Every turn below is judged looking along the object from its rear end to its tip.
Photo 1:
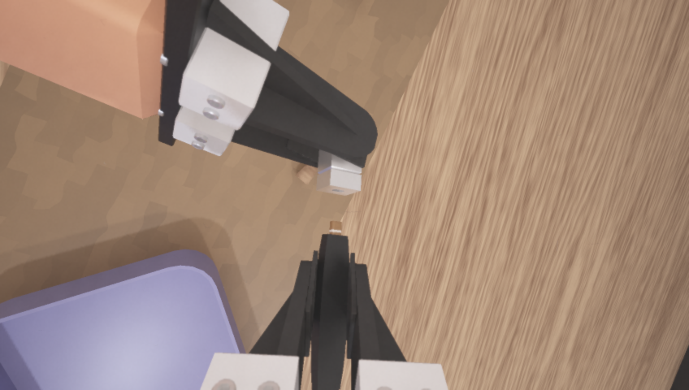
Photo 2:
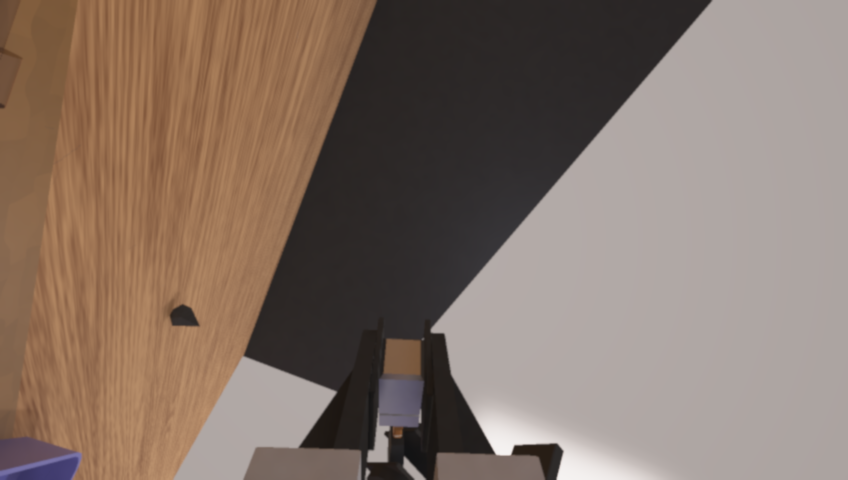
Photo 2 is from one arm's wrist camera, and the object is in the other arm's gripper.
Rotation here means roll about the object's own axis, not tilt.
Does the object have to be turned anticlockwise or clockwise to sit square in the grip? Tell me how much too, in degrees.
anticlockwise, 32°
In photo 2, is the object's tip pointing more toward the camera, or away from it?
toward
